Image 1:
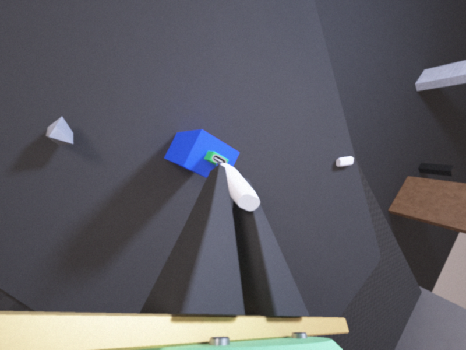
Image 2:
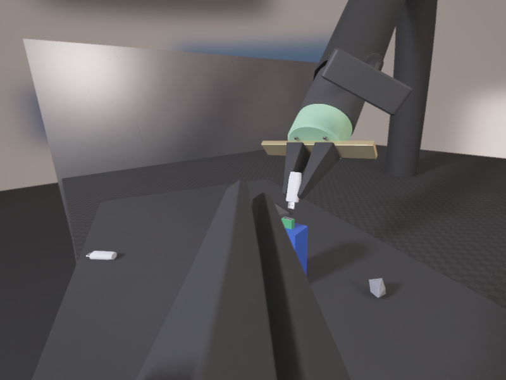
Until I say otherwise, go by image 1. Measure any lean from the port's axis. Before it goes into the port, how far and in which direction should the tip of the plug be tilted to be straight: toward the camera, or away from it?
2° toward the camera
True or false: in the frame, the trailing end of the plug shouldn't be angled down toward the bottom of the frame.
True
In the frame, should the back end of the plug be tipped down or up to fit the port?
up
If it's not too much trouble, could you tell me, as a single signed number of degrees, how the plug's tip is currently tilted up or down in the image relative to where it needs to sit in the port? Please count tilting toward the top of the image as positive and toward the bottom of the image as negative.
+19°
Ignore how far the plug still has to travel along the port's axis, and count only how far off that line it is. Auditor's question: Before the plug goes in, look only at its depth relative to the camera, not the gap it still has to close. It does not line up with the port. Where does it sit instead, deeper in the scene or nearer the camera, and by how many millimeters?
Nearer the camera, 2 mm
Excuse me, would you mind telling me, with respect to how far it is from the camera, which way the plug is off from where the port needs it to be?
Too near the camera
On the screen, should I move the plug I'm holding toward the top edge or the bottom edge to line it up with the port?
top
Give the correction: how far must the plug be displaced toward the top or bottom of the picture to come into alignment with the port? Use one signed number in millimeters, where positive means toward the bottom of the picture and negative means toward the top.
-3 mm
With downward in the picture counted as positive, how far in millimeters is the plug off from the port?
+3 mm
